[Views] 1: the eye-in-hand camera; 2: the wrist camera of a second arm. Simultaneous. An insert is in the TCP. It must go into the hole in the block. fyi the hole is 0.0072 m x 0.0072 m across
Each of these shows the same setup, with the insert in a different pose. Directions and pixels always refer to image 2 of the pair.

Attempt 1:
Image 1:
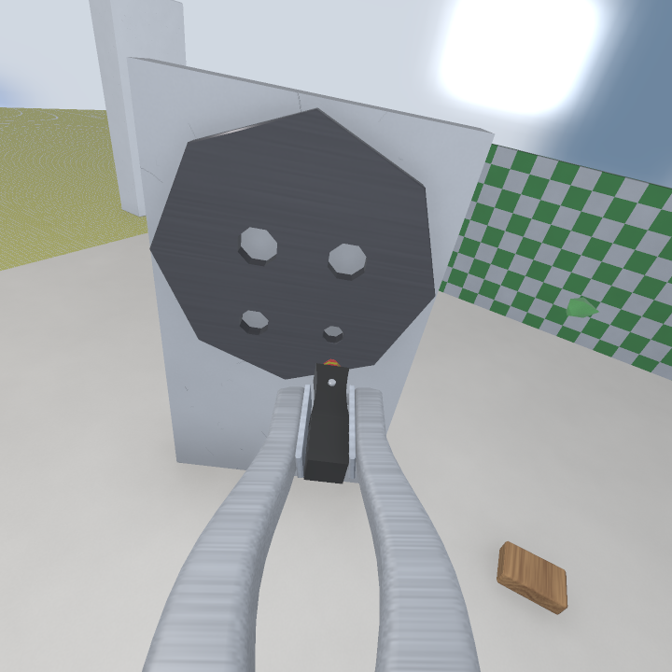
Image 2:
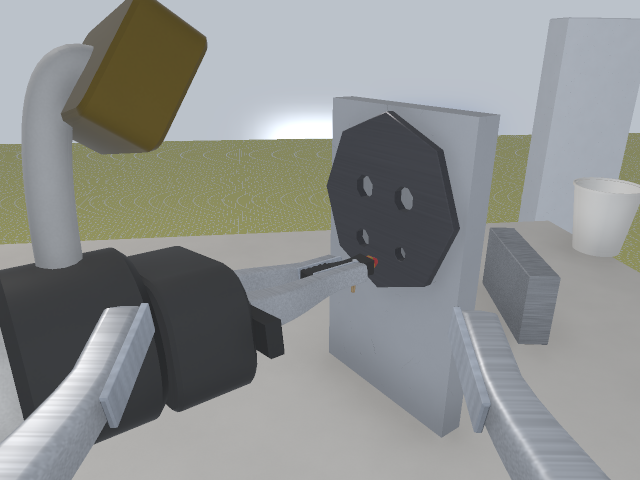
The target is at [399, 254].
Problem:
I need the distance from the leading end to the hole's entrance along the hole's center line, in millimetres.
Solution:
16.3 mm

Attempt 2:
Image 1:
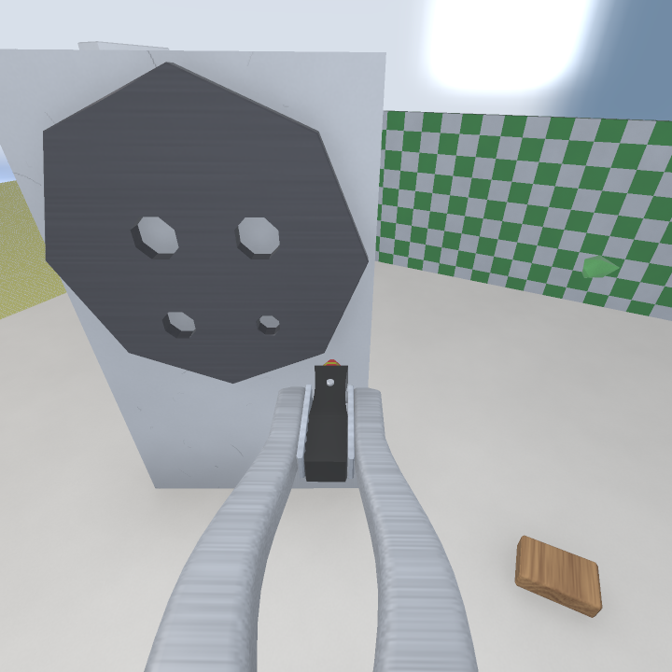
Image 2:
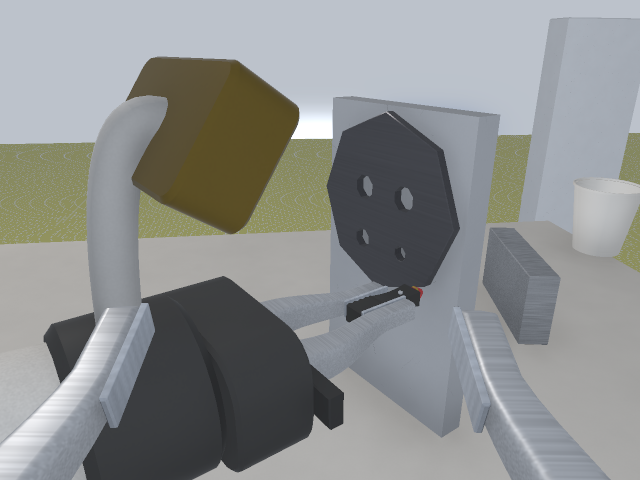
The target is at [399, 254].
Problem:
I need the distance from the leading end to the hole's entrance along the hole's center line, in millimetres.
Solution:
5.5 mm

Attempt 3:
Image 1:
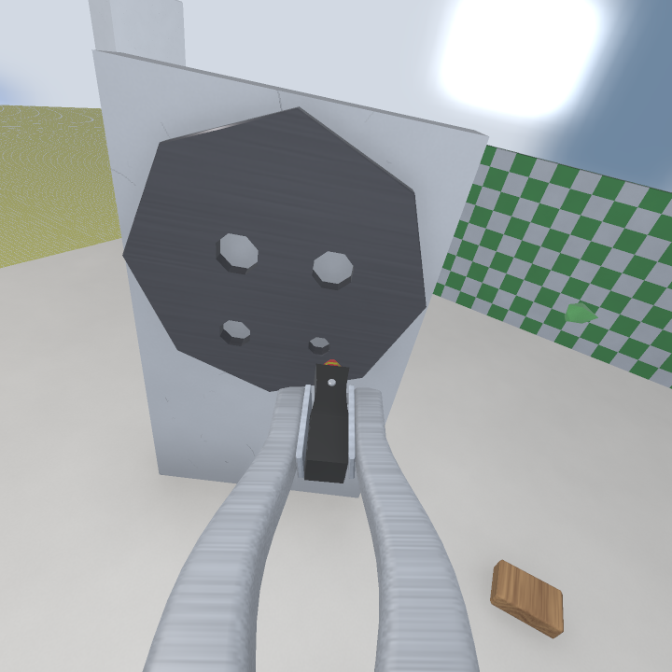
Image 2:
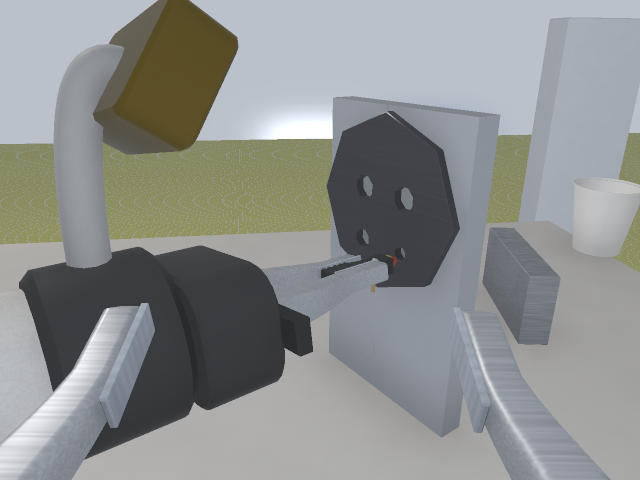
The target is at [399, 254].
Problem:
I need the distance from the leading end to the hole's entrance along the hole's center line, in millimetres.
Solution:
8.2 mm

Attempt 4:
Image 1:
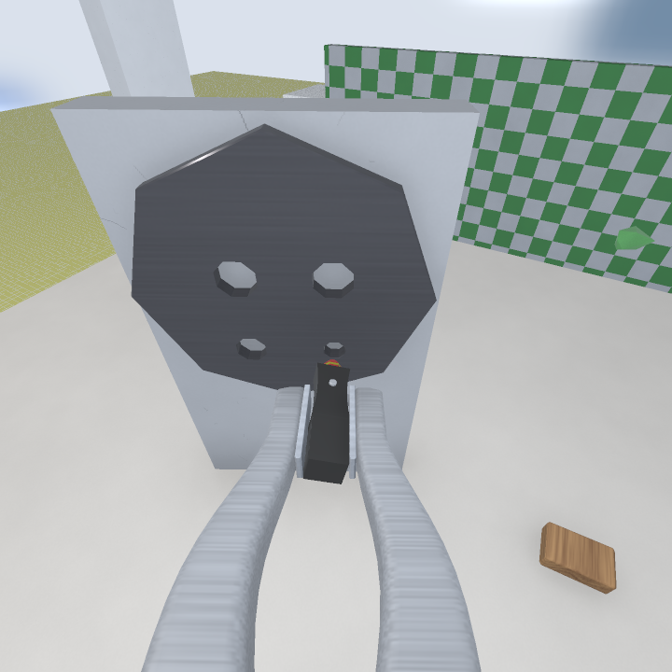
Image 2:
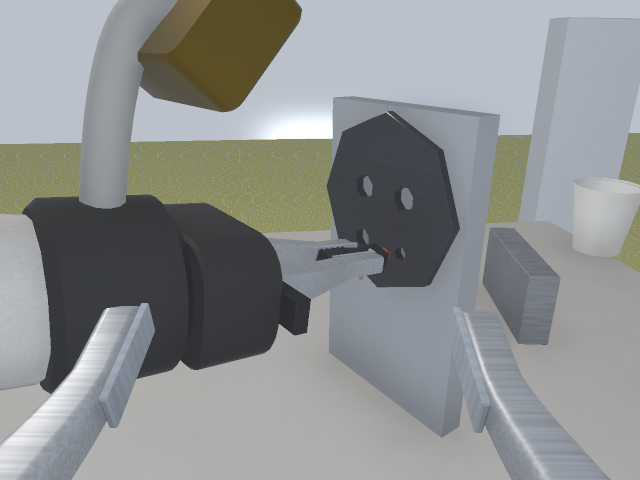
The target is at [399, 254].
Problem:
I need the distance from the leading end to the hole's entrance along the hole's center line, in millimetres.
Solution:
7.4 mm

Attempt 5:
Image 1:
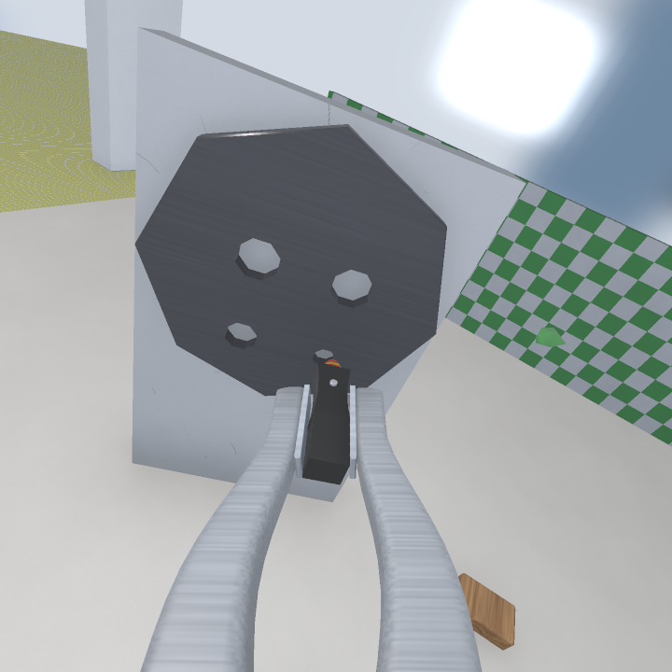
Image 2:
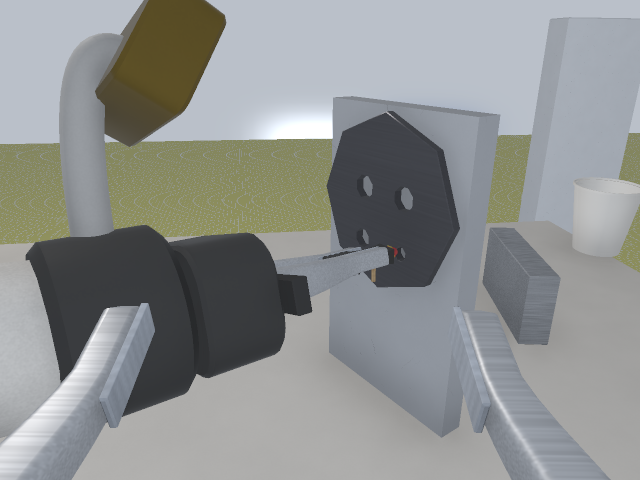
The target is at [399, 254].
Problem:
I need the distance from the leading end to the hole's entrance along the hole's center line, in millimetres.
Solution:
5.3 mm

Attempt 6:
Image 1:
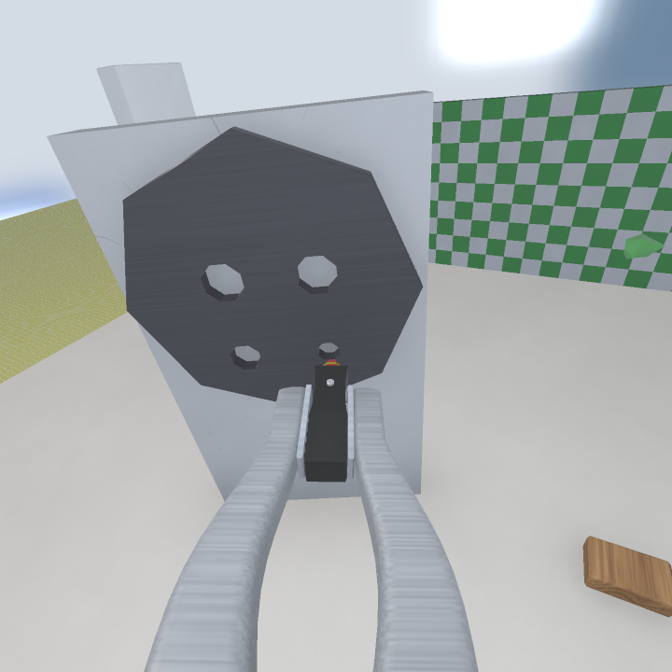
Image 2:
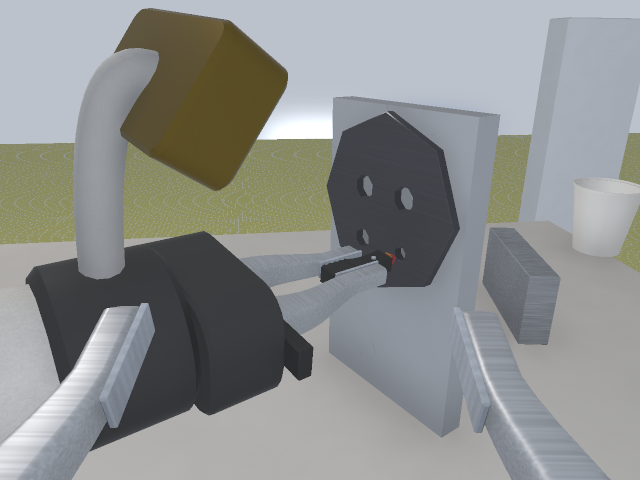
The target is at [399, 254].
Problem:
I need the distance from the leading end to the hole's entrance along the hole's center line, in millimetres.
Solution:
6.0 mm
